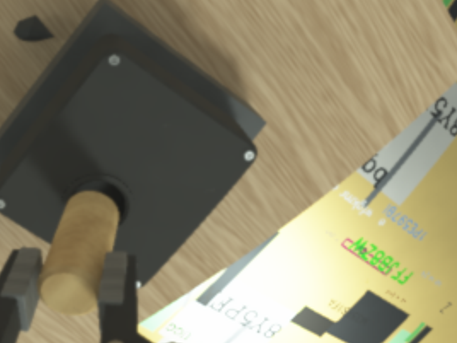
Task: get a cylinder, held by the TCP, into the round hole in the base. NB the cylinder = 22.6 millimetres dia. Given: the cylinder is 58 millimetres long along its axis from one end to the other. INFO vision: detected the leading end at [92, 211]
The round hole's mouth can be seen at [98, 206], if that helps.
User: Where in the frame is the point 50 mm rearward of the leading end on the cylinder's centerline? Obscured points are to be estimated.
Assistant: [72, 280]
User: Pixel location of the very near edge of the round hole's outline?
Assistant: [96, 182]
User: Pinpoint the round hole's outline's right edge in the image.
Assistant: [125, 205]
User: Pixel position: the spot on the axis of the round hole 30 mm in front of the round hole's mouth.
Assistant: [101, 242]
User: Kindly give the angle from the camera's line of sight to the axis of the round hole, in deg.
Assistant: 29 deg
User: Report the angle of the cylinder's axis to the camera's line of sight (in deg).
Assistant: 31 deg
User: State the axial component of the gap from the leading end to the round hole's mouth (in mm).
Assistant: 7.8 mm
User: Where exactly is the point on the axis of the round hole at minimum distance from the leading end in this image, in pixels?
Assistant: [98, 215]
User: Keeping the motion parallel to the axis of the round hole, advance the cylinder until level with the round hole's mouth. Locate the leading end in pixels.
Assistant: [92, 203]
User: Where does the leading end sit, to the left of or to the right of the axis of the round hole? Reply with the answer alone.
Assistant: left
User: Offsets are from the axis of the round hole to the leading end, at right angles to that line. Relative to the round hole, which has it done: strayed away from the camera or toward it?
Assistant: toward
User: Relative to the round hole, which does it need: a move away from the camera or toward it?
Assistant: away
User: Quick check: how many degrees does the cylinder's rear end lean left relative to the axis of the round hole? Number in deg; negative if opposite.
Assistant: 10
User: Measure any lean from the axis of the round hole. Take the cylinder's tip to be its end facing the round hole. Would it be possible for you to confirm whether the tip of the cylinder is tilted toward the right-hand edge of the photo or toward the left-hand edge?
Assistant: It is tilted toward the right-hand edge.
